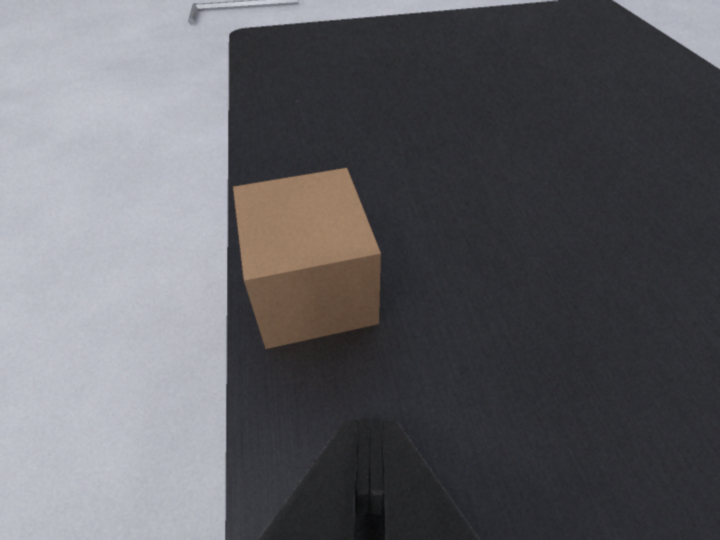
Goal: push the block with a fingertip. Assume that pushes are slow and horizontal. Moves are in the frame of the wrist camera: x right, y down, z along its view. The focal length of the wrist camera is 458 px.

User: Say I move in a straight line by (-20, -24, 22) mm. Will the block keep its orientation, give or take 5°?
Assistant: No.

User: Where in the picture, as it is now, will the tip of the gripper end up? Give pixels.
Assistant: (295, 311)

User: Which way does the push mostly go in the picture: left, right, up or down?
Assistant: up
